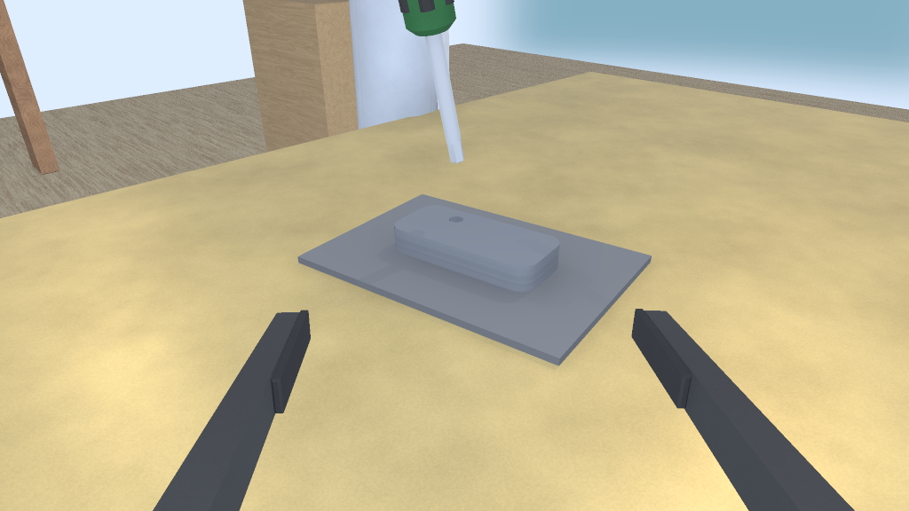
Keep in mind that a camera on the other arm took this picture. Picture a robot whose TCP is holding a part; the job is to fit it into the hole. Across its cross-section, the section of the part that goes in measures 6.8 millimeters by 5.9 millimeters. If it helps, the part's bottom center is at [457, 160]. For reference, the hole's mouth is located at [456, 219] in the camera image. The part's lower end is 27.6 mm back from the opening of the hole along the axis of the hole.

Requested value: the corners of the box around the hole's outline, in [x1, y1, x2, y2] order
[449, 216, 463, 222]

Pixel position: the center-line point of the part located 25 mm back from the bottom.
[447, 109]

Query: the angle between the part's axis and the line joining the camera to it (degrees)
63 deg

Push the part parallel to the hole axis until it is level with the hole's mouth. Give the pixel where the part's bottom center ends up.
[457, 215]

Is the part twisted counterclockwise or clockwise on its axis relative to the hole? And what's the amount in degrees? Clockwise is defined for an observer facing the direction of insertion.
Hard to tell from this view: probably between 9 deg clockwise and 23 deg counterclockwise. A closer look or another angle would help.

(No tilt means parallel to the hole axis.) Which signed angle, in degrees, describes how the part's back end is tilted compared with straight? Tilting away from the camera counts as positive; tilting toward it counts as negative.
-9°

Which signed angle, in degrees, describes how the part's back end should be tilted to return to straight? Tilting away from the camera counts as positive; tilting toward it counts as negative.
+9°

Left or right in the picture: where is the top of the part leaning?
Left

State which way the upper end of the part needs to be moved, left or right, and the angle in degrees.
Right, 10 degrees

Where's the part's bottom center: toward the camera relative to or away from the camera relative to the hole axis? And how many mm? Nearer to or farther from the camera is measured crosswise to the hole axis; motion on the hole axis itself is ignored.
away, 4 mm

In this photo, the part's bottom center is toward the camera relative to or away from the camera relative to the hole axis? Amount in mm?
away, 4 mm
